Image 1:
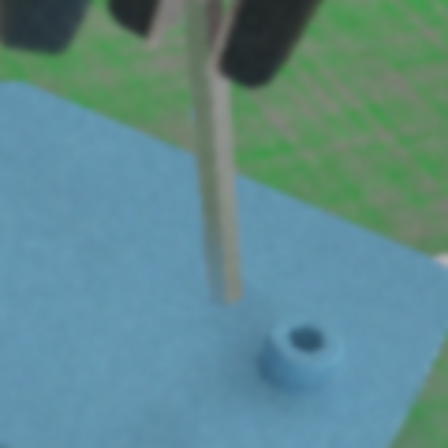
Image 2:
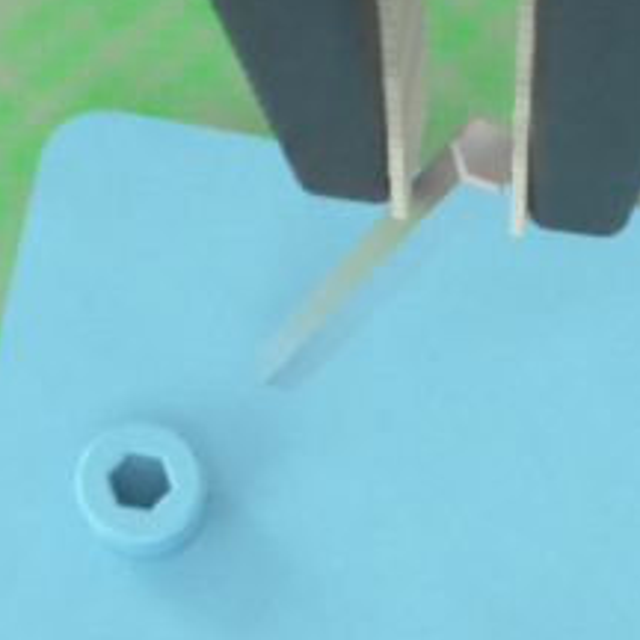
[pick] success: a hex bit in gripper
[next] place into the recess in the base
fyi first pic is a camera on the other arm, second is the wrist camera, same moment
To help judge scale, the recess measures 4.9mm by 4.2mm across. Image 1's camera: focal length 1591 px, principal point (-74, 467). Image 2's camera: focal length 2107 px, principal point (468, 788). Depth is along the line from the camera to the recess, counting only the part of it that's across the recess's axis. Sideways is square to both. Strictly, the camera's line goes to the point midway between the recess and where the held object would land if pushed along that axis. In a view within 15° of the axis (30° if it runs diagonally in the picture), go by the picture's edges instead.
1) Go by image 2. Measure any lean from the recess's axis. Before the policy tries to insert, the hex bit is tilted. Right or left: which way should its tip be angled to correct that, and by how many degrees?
Right, 17 degrees

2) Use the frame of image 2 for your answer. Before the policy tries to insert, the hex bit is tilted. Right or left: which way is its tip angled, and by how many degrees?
Left, 17 degrees

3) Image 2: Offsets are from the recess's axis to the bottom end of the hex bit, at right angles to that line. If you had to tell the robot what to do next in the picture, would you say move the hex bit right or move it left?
I'd say move it left.

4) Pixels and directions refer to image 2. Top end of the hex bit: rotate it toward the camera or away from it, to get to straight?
Away

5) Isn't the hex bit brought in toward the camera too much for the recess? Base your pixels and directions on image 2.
No
